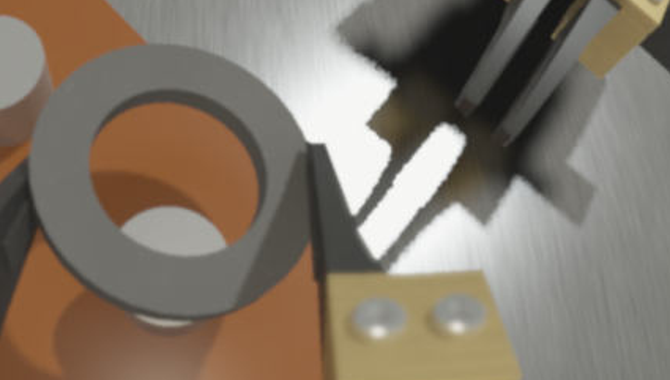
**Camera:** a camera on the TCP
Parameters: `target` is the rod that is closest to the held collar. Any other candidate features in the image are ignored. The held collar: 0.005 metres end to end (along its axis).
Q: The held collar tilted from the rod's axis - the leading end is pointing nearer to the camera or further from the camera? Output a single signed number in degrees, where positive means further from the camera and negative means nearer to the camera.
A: -6
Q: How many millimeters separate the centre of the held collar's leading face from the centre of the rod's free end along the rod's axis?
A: Unclear from nearly end-on: about 0 to 9 mm. A look from the side would settle it.
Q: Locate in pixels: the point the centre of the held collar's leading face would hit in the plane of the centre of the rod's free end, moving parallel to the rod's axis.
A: (173, 192)
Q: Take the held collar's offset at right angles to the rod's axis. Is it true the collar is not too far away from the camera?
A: No
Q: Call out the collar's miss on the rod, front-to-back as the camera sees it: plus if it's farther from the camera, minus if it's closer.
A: +13.3 mm
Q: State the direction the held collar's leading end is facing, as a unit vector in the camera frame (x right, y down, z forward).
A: [-0.34, 0.54, 0.77]
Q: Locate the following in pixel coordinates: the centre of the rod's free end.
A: (169, 265)
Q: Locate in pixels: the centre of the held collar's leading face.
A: (173, 180)
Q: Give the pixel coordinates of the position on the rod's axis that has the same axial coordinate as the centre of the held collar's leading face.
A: (170, 256)
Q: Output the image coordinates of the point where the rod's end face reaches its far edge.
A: (172, 207)
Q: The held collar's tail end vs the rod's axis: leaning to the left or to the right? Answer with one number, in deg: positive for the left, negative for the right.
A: -11
